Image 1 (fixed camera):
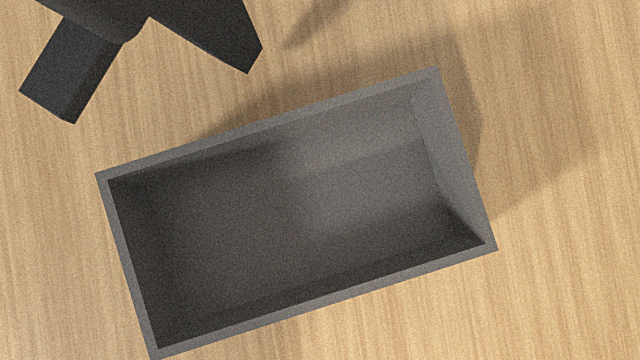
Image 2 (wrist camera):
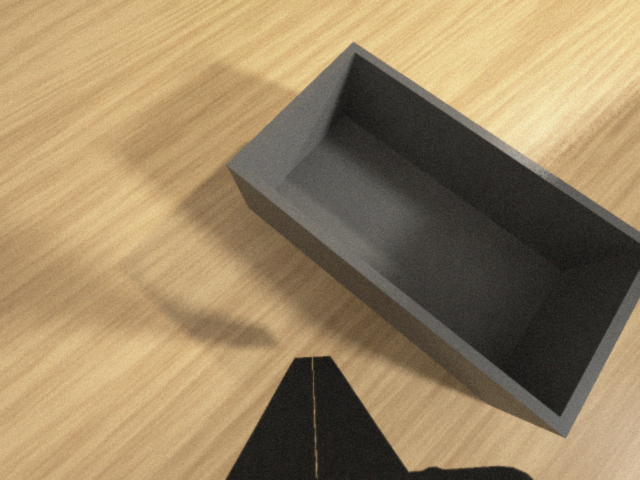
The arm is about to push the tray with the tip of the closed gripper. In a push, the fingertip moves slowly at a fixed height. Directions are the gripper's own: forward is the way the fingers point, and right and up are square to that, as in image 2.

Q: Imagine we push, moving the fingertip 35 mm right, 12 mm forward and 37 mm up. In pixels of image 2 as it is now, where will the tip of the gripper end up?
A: (390, 264)

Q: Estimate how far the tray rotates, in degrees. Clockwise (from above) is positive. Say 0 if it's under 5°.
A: 0
